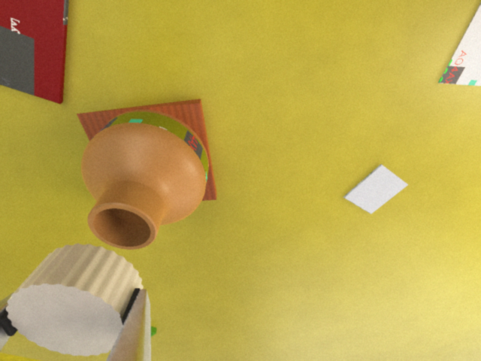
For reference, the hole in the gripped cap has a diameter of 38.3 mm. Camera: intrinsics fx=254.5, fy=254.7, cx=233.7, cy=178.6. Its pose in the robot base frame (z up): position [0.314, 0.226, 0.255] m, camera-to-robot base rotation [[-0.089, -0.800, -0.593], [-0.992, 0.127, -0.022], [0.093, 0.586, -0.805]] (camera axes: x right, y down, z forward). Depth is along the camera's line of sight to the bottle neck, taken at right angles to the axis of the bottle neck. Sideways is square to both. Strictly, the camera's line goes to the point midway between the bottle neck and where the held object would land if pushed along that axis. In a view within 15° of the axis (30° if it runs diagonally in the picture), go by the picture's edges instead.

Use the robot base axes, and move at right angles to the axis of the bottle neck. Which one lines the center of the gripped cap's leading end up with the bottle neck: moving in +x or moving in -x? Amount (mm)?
2.0 mm -x
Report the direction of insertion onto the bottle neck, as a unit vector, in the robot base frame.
[0.00, -0.10, -0.99]
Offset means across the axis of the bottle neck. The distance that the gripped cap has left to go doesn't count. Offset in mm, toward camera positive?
1.5 mm
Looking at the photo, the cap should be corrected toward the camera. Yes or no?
No
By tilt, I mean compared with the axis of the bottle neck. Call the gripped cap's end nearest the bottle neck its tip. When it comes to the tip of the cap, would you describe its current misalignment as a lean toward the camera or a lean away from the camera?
Away
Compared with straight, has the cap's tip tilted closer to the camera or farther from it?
Farther from the camera.
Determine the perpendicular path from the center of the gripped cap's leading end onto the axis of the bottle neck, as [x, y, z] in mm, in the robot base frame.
[-2.0, -0.2, 0.0]
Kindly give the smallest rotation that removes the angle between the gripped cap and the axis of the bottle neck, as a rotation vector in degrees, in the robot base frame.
[-1, -9, 1]
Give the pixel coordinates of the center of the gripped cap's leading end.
(93, 280)
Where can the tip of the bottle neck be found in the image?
(122, 228)
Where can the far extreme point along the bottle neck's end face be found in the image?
(113, 246)
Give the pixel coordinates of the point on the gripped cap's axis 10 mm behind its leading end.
(81, 301)
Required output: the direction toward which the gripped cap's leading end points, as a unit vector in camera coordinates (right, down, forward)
[0.01, -0.46, 0.89]
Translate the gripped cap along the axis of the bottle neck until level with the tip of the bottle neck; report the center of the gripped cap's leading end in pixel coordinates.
(120, 226)
